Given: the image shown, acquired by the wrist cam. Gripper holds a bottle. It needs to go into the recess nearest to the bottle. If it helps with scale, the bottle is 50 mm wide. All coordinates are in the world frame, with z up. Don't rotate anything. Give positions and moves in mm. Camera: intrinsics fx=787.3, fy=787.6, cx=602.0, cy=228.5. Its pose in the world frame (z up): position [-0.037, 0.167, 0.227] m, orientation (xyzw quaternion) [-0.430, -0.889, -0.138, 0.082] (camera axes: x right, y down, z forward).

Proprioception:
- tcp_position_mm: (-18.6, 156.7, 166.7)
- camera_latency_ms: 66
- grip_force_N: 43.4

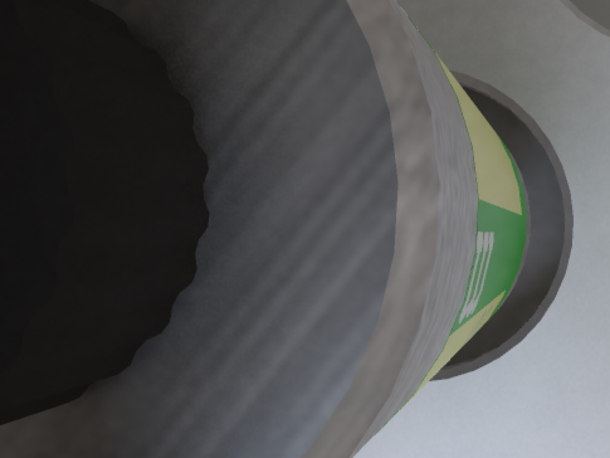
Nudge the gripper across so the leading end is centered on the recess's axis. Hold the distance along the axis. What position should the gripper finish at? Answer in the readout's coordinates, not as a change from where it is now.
(-19.6, 158.0, 167.1)

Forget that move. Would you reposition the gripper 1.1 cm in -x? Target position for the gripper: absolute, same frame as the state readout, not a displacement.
(-29.6, 156.7, 166.7)
